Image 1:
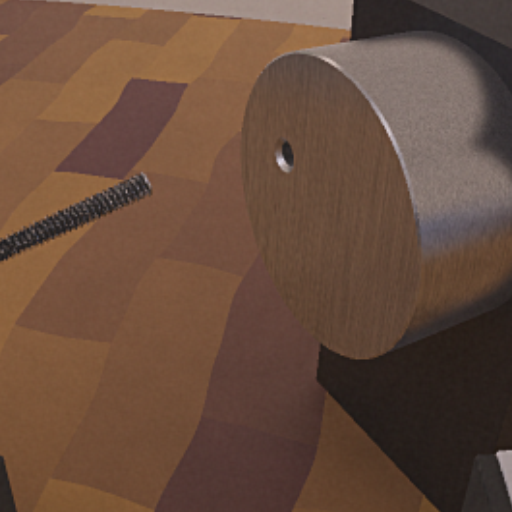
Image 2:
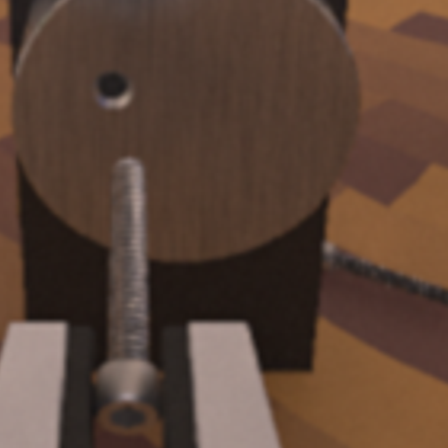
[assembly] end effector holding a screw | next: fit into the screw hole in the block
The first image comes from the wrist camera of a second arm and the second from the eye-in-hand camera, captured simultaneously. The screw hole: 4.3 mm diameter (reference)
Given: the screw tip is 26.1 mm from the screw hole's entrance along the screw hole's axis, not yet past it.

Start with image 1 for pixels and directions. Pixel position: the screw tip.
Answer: x=147, y=183

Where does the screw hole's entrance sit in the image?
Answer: x=284, y=154

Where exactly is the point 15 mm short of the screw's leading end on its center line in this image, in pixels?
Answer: x=57, y=224

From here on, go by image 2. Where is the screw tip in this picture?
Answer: x=129, y=170

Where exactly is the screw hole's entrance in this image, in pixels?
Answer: x=112, y=89

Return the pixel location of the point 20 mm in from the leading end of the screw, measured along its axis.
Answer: x=128, y=308

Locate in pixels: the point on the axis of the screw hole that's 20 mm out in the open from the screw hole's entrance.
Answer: x=110, y=160

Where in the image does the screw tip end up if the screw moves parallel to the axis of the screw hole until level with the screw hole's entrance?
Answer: x=129, y=74

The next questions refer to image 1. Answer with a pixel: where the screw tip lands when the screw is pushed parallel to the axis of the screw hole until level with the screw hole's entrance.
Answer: x=292, y=148

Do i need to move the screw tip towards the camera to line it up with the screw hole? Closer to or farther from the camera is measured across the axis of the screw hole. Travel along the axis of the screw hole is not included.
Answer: No

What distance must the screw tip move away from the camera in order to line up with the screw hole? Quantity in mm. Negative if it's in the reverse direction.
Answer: 3.3

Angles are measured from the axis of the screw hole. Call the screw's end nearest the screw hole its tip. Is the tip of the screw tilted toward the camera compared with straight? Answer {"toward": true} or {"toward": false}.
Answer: {"toward": true}

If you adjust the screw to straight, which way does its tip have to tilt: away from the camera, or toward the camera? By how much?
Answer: Away from the camera, 7 degrees

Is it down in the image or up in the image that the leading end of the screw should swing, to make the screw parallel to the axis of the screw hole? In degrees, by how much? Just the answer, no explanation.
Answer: 11 degrees down

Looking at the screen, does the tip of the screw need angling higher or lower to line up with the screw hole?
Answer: Lower

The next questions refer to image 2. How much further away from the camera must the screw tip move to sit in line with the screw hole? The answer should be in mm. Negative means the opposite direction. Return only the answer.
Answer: 2.4
